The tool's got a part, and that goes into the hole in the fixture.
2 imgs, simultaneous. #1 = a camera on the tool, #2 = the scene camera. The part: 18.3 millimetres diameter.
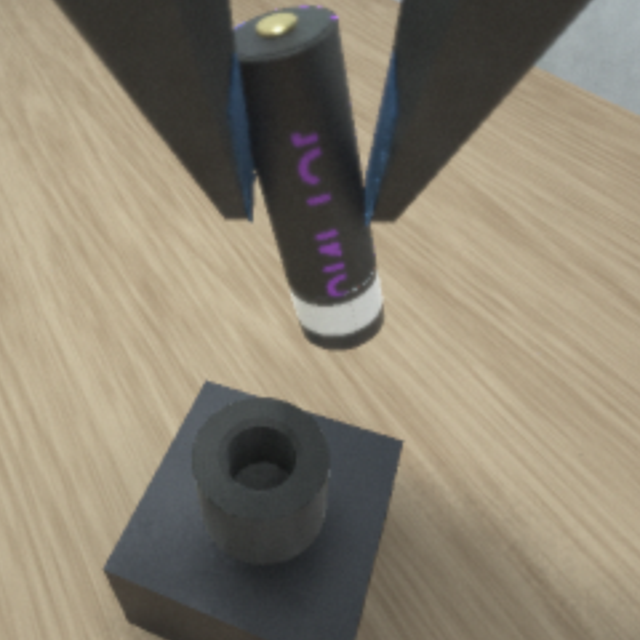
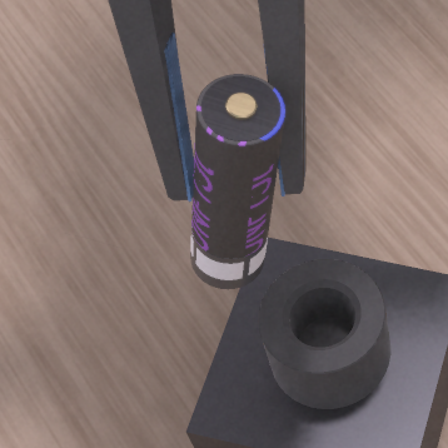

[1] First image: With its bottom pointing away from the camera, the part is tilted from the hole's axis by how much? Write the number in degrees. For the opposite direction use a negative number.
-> -0.7
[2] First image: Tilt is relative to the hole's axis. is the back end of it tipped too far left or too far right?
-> left
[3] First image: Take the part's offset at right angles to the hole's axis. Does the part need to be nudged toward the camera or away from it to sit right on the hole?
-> Toward it
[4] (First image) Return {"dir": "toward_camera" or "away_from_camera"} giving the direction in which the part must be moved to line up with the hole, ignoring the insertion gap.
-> {"dir": "toward_camera"}
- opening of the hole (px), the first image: [260, 453]
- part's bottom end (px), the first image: [342, 319]
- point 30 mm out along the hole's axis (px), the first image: [256, 383]
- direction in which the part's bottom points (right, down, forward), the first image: [0.25, 0.73, 0.64]
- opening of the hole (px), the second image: [321, 314]
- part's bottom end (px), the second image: [227, 257]
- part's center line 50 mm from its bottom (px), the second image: [237, 147]
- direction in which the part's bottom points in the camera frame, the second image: [-0.20, 0.54, 0.82]
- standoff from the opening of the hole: 46 mm
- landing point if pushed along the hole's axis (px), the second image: [255, 337]
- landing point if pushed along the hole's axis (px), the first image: [332, 437]
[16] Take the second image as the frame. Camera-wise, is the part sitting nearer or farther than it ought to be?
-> nearer
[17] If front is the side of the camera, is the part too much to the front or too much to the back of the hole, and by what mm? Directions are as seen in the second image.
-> Too much to the front, 1 mm.
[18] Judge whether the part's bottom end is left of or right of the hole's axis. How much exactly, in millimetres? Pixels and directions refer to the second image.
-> left, 20 mm
